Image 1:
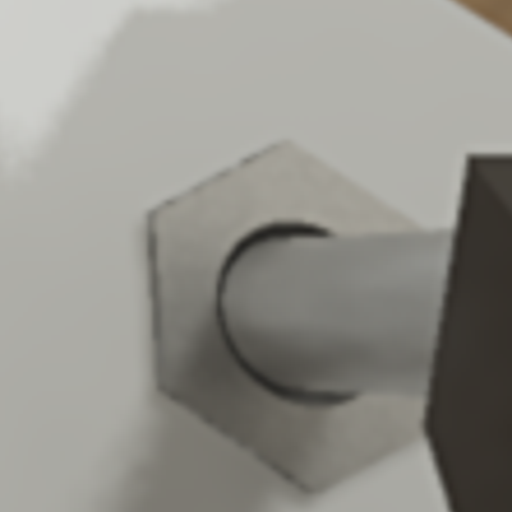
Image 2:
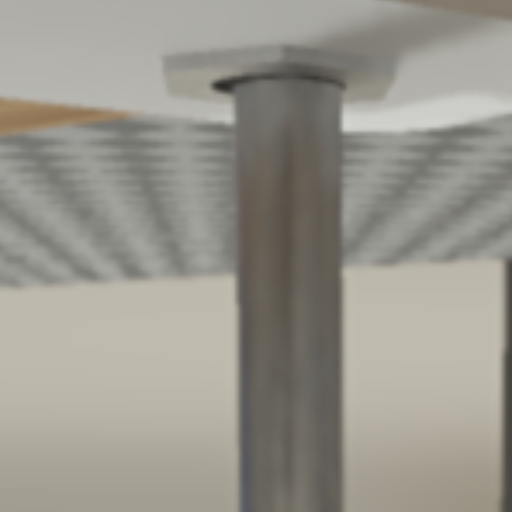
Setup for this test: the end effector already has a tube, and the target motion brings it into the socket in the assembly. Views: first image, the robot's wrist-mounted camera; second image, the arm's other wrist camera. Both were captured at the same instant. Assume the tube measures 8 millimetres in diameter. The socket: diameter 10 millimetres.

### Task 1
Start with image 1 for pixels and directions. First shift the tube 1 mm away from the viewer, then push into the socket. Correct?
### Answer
Yes. It's already straight, so go ahead.
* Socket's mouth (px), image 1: x=304, y=312
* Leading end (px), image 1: x=292, y=313
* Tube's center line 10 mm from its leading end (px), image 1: x=380, y=314
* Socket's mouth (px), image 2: x=278, y=87
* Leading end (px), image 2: x=288, y=89
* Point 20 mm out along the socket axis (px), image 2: x=280, y=362
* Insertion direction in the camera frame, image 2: [0.00, -0.99, -0.13]
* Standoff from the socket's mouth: 0 mm
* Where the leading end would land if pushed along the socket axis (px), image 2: x=288, y=87
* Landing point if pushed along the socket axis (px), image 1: x=291, y=313
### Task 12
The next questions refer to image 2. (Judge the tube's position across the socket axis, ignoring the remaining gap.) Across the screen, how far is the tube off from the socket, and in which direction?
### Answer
1 mm to the right
